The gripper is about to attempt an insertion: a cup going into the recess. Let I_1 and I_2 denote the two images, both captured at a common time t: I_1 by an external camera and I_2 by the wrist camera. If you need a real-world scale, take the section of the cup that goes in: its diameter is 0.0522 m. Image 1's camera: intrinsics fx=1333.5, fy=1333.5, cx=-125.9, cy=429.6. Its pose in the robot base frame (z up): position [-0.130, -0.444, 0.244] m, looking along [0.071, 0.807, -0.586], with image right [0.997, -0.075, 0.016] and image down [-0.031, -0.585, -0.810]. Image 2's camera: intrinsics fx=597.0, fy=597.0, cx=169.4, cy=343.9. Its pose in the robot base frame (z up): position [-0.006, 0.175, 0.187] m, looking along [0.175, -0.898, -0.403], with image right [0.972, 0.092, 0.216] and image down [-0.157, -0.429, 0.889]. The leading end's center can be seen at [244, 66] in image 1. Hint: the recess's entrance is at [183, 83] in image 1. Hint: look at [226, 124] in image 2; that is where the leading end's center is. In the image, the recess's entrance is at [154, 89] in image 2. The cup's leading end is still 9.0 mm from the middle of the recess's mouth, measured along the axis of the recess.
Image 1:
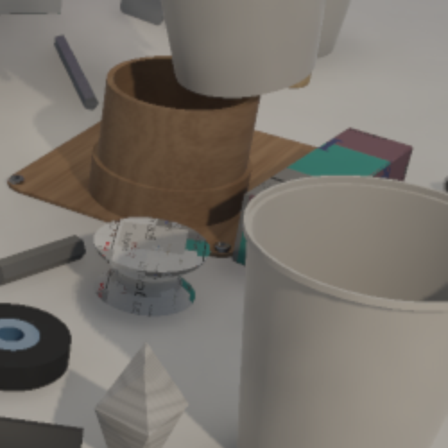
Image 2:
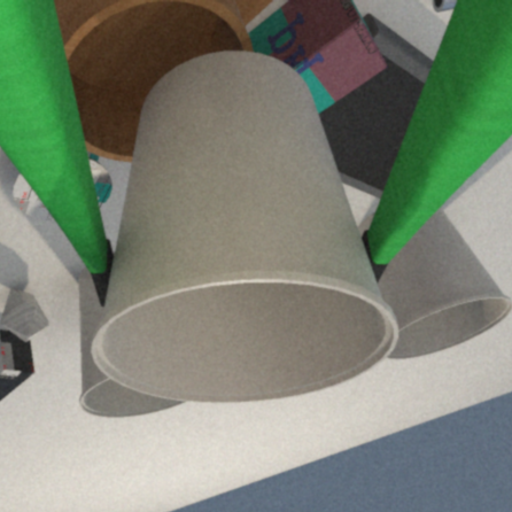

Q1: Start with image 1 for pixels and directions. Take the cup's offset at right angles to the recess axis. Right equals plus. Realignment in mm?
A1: -22.1 mm
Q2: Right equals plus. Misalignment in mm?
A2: 22.1 mm
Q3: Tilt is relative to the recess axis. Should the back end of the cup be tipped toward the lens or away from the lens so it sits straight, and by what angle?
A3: Away from the lens, 5.0°
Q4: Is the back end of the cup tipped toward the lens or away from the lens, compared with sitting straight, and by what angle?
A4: Toward the lens, 5.0°
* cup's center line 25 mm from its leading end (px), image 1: [243, 4]
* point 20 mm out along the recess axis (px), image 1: [191, 32]
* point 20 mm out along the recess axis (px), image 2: [169, 140]
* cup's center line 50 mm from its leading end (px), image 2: [235, 265]
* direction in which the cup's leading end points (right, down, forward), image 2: [-0.01, -0.91, 0.41]
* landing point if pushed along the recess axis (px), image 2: [218, 102]
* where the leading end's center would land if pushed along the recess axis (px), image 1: [240, 89]
